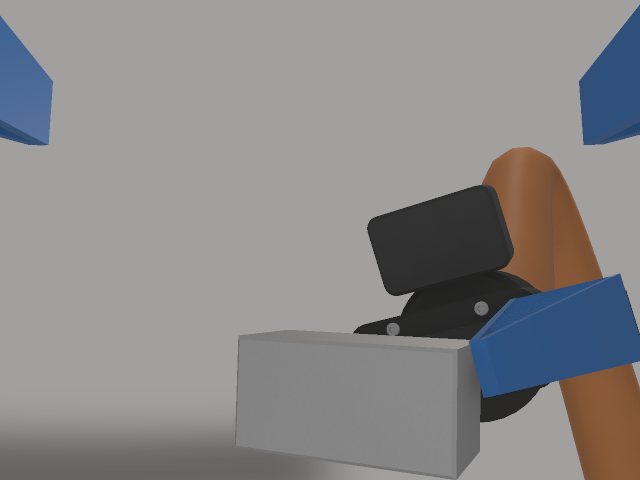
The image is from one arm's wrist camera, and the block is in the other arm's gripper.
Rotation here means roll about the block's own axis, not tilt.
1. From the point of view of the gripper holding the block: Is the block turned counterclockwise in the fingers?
Yes

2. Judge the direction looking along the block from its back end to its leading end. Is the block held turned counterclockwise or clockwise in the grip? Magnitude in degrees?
15.4° counterclockwise

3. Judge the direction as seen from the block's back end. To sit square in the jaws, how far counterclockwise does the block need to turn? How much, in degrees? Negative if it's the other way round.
-15.4

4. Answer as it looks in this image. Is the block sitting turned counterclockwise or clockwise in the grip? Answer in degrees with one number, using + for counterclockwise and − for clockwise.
-15.4
